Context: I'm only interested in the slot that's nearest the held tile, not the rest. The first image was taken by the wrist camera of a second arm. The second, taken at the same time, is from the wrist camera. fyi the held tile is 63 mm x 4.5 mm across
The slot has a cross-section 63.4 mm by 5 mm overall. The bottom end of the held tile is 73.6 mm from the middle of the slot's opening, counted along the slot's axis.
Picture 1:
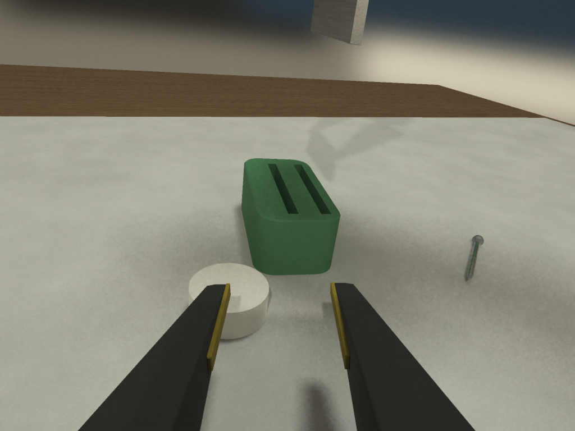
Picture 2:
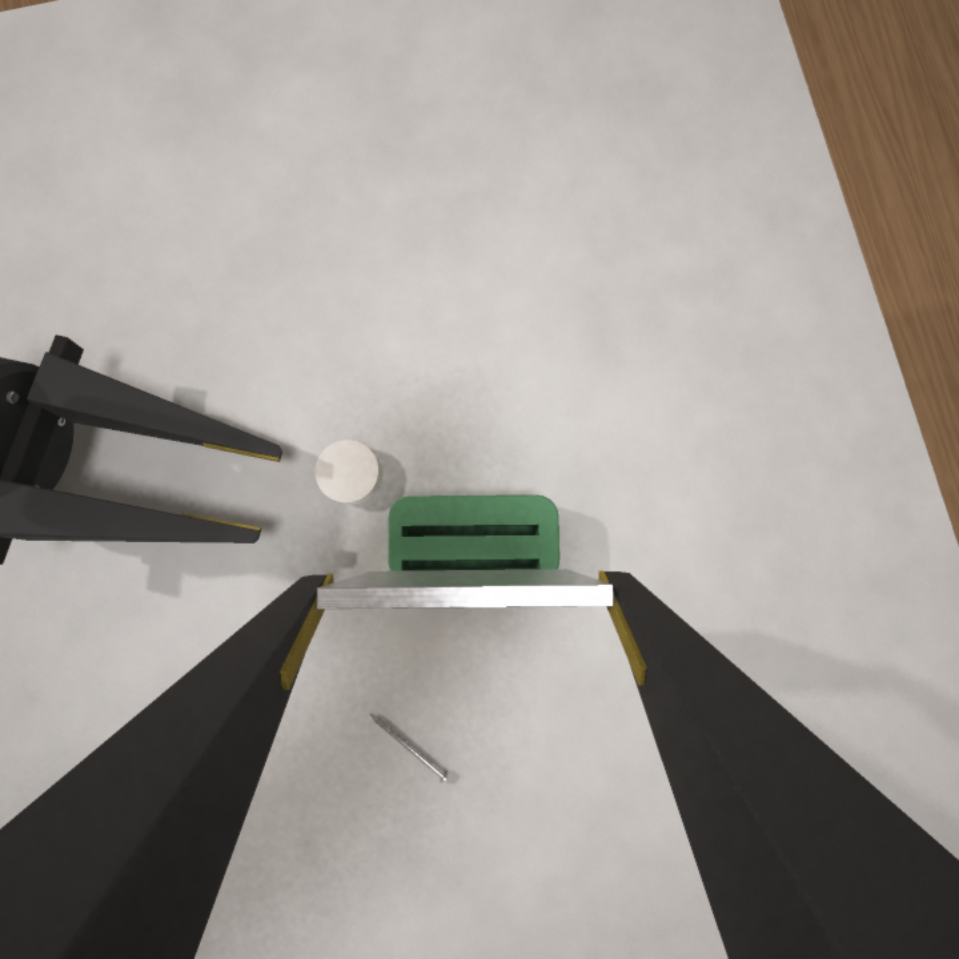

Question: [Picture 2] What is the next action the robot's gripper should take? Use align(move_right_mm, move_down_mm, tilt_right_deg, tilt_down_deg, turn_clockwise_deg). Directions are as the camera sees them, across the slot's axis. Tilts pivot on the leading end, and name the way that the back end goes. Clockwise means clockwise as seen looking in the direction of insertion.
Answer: align(0.0, 0.0, 0, 0, 0)
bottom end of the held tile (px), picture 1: (332, 37)
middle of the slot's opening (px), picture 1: (310, 186)
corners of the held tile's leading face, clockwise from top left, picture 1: (310, 31), (318, 32), (360, 45), (350, 44)
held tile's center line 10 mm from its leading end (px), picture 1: (335, 12)
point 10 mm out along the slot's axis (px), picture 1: (312, 168)
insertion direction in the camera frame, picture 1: [-0.11, 0.88, 0.45]
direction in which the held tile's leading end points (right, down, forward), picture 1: [-0.11, 0.88, 0.45]
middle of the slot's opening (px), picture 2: (470, 565)
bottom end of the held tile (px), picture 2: (468, 577)
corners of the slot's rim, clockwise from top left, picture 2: (401, 560), (539, 558), (539, 569), (401, 571)
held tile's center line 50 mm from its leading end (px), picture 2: (466, 592)
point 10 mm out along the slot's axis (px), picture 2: (470, 566)
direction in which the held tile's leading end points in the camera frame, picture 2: [-0.01, 0.11, 0.99]
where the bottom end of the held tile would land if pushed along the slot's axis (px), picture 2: (470, 565)
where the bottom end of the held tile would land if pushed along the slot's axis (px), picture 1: (310, 186)

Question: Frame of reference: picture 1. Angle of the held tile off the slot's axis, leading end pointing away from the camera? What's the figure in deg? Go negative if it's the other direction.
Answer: 0

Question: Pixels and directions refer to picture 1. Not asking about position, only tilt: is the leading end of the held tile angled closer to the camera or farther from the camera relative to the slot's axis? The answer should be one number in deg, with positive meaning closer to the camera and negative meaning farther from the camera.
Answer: 0
